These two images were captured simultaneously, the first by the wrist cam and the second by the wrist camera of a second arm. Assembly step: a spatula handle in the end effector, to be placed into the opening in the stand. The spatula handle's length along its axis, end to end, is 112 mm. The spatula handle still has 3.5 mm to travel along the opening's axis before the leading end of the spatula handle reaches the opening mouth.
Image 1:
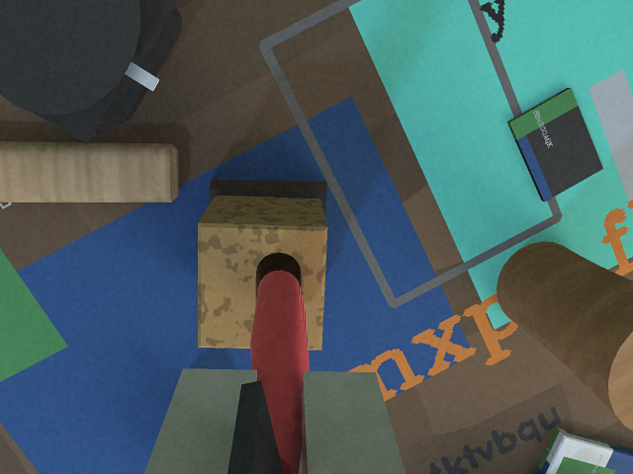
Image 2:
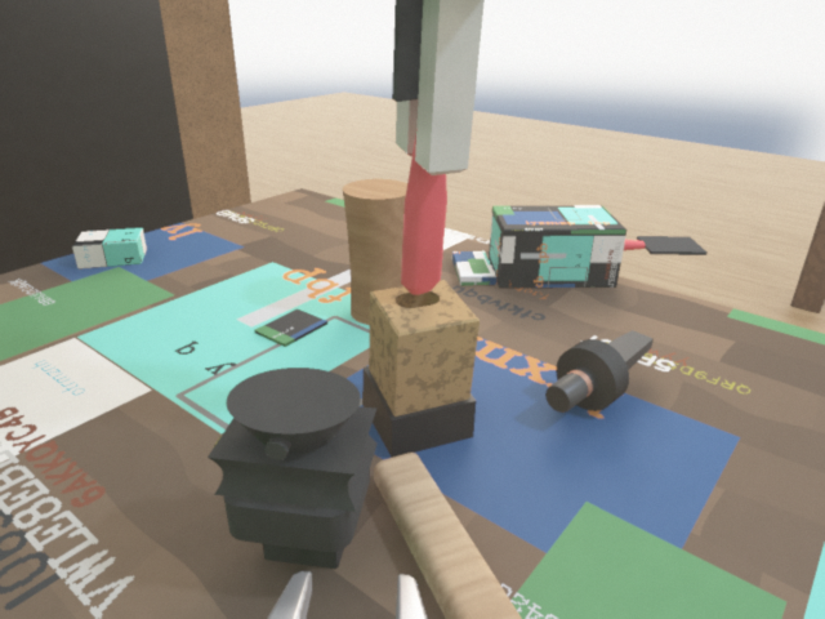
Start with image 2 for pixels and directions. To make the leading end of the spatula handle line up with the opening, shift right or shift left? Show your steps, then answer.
Leading end at (420, 289), opening at (417, 299)
Gap along the axis ≈ 3.5 mm
Pushed straight in, it lands at (419, 297)
Its miss has a component of 2.3 px right
Scale that way ≈ 2.57 px/mm
Offset = 2.3 / 2.57 = 0.9 mm
=> Left
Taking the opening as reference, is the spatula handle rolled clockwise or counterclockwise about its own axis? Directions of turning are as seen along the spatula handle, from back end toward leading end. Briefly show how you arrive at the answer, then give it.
Across its leading end, its midline runs from (410, 292) to (430, 286)
Matched to the opening, that would run from (408, 291) to (432, 287)
So it's rolled about 14° counterclockwise
=> Counterclockwise
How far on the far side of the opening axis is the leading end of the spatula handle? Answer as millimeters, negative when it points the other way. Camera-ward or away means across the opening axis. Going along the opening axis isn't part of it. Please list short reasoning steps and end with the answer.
Image 2: leading end at (420, 289), opening at (417, 299)
Image 1: leading end at (282, 297), opening at (278, 287)
Let g be the gap along the axis, d the offset away from image 2's camera, and s the offset to the right in image 2
s ≈ 0.9 mm
In image 2 it looks 3.9 mm out along the axis: 0.85 g + 0.52 d = 3.9
In image 1 it looks 1.1 mm across the axis (right is positive): 0.92 d - 0.39 s = 1.1
Solving: g = 3.6 mm, d = 1.6 mm
=> 1.6
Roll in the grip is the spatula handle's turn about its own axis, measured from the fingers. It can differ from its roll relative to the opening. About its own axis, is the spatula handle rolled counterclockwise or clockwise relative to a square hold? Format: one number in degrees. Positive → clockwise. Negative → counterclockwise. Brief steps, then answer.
Across its leading end, its midline runs from (410, 292) to (430, 286)
Square in the fingers, that would run from (408, 291) to (432, 287)
So it's rolled about 14° counterclockwise
=> -14
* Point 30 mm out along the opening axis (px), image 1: (275, 334)
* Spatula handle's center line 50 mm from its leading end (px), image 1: (279, 398)
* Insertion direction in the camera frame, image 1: [-0.04, -0.24, 0.97]
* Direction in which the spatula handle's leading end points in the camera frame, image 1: [-0.04, -0.24, 0.97]
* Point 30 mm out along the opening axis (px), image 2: (421, 228)
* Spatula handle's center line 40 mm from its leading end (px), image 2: (426, 191)
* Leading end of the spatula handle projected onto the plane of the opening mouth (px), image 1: (282, 292)
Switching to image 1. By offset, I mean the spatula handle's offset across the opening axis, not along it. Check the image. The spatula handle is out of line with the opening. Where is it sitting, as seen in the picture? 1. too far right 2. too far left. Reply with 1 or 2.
1
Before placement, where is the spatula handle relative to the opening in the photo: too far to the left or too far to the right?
It's too far to the right.
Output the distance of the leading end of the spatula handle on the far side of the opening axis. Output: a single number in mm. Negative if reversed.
1.4
